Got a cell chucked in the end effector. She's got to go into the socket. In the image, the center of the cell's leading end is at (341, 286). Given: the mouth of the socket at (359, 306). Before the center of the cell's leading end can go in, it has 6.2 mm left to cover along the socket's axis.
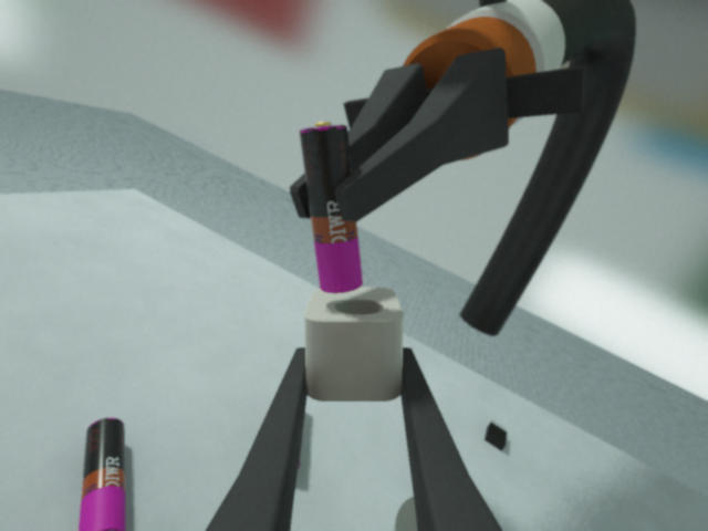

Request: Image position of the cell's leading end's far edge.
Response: (341, 279)

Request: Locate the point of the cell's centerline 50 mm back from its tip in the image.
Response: (323, 127)

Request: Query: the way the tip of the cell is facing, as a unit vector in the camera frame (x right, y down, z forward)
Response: [0.10, 0.95, 0.28]

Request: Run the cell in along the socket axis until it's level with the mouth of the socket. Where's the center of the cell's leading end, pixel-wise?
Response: (341, 304)

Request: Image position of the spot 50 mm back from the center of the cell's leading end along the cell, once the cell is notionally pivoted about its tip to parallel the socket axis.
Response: (340, 127)

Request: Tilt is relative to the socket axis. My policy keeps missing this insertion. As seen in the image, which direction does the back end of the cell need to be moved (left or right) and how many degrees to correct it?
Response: Right, 6 degrees

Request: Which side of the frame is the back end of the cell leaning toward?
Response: Left

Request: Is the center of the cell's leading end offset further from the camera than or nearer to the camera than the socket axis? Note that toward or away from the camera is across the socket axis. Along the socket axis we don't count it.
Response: further

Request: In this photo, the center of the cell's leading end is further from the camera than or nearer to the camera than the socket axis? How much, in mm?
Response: further, 2.4 mm

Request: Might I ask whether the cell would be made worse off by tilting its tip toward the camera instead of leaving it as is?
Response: No
